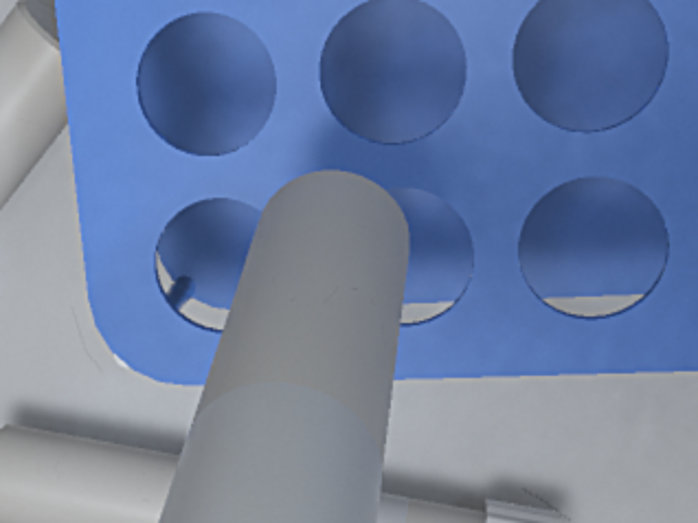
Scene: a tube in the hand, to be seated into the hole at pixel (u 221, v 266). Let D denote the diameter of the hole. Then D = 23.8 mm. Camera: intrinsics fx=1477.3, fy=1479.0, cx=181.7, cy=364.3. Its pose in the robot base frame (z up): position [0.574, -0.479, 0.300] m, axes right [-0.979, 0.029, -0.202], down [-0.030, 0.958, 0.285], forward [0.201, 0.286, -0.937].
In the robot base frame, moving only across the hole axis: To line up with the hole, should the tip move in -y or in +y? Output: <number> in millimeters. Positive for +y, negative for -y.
12
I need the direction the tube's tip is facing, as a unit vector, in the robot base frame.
[0.01, -0.24, -0.97]
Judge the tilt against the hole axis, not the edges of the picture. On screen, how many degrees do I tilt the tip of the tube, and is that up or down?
13.6°, down
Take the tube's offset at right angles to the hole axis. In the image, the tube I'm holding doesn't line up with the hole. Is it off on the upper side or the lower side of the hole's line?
upper
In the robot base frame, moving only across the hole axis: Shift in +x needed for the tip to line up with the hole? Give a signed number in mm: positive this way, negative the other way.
23
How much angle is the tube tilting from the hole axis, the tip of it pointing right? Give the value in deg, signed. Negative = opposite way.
-0.7
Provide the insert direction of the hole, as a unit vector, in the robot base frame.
[0.00, 0.00, -1.00]
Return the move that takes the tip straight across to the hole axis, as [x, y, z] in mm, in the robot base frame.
[22.9, 12.5, 0.0]
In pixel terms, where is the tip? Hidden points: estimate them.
(333, 238)
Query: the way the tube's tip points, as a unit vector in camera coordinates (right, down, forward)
[0.18, -0.50, 0.84]
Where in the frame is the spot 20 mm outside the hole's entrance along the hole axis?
(199, 294)
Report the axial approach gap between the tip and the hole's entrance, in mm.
35
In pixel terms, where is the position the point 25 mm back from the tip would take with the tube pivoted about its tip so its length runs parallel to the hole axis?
(312, 278)
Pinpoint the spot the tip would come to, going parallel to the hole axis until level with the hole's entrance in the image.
(355, 195)
